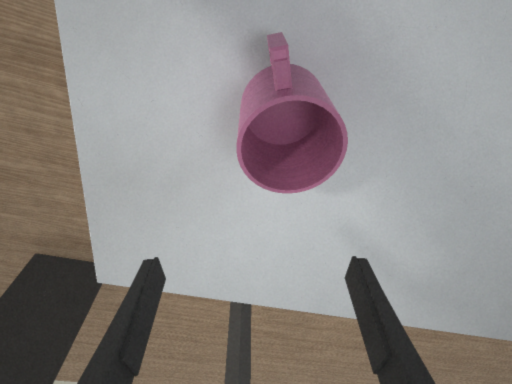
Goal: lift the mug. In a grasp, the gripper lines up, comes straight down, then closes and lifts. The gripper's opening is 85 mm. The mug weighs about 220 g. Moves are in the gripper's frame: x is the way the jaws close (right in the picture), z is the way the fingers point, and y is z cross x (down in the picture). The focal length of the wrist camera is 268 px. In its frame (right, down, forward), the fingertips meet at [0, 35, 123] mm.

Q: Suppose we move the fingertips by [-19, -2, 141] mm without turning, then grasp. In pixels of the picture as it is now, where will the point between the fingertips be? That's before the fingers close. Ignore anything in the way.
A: [233, 127]

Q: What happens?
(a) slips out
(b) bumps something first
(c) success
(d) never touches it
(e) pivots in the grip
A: c

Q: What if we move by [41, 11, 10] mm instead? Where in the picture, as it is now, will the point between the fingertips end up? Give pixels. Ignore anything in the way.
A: [334, 263]

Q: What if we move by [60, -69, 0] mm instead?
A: [456, 127]

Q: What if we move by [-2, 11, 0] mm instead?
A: [251, 281]

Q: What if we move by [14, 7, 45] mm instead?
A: [278, 211]
